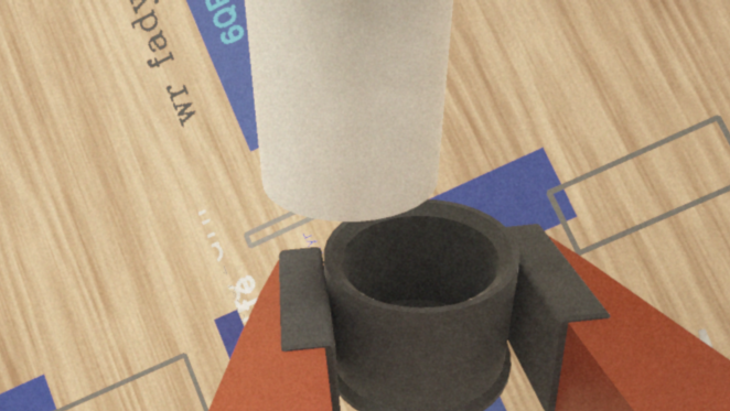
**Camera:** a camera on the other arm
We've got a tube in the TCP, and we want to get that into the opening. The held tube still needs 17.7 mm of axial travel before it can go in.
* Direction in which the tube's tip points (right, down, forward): [0.04, 0.78, 0.62]
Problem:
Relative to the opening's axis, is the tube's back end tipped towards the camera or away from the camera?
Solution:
Away
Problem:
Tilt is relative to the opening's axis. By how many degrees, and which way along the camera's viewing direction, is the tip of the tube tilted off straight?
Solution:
2° toward the camera
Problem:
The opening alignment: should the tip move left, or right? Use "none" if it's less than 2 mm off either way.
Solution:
Right
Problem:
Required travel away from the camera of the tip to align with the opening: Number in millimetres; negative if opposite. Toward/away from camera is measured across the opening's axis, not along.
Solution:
3.6
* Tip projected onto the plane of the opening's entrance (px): [353, 262]
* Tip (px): [349, 176]
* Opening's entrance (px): [419, 249]
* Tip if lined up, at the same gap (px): [422, 163]
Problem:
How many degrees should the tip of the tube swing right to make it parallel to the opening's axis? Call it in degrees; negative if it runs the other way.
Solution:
2
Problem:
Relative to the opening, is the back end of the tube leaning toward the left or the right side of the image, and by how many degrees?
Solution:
Toward the right side, 2 degrees
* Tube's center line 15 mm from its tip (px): [349, 86]
